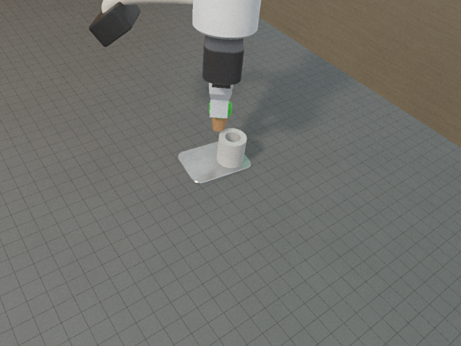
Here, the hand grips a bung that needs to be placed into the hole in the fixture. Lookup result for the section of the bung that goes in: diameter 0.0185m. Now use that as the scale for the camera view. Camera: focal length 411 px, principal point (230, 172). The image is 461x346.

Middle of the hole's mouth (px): (232, 137)
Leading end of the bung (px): (218, 128)
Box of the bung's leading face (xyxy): [212, 125, 224, 131]
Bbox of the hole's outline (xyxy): [225, 131, 240, 142]
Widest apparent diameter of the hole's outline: 16 px
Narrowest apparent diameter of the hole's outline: 10 px
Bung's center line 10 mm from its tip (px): (219, 121)
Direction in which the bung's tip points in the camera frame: [-0.08, 0.78, 0.63]
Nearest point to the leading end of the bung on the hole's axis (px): (233, 134)
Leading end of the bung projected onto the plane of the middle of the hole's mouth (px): (218, 131)
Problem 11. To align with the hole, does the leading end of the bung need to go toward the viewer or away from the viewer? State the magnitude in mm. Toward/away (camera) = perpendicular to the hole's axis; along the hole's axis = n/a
Toward, 7.6 mm
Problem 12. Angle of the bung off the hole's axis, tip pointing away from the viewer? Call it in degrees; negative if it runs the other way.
-5
